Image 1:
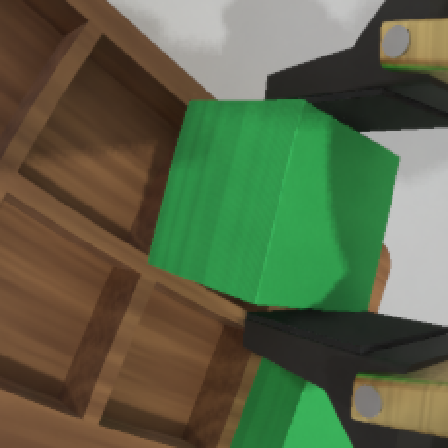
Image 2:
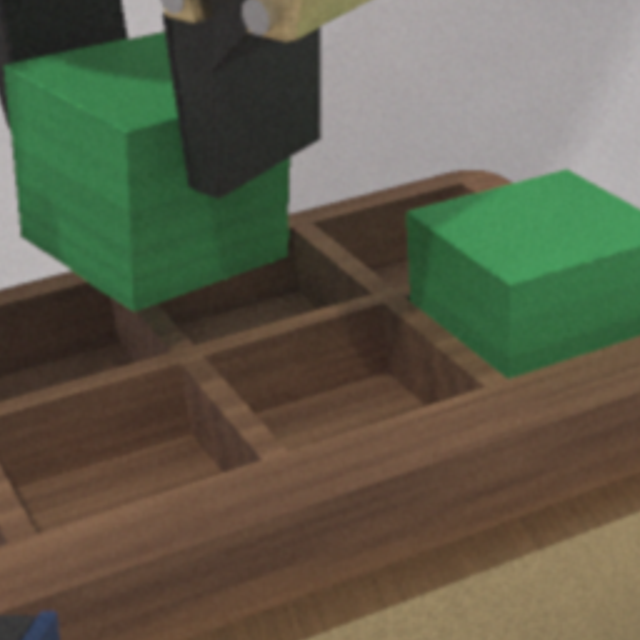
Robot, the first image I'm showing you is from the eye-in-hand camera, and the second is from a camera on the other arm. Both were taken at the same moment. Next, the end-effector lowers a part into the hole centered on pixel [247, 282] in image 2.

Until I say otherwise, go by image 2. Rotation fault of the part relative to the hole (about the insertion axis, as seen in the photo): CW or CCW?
CCW

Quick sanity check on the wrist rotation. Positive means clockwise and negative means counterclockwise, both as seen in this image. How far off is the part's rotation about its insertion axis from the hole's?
-17°

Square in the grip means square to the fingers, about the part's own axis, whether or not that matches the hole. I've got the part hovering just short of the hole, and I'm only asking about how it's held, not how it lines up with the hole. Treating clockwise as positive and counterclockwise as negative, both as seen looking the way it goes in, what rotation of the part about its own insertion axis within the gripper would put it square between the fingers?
-8°

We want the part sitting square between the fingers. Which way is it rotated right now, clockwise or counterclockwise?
Right now it's rotated clockwise, by 8°.

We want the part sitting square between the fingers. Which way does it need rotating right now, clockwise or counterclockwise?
It needs rotating counterclockwise, by 8°.

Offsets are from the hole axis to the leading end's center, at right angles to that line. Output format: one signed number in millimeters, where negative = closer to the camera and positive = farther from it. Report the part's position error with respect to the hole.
-5.0

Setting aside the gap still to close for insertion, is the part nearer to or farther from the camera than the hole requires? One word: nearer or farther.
nearer

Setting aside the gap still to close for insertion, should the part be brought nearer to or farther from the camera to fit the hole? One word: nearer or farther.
farther

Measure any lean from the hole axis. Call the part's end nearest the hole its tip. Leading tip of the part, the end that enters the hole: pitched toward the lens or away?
Away

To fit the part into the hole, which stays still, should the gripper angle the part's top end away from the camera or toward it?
Angle the top end 3 degrees away from the camera.

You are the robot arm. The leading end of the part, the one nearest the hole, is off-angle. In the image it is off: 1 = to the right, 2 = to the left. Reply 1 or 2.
2

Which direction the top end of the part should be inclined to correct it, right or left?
It should be inclined to the left.

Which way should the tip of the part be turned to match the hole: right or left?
Right

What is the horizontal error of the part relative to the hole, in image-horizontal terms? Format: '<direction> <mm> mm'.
left 15.0 mm

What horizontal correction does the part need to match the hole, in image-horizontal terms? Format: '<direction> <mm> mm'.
right 15.0 mm

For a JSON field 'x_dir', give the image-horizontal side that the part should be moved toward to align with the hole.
right
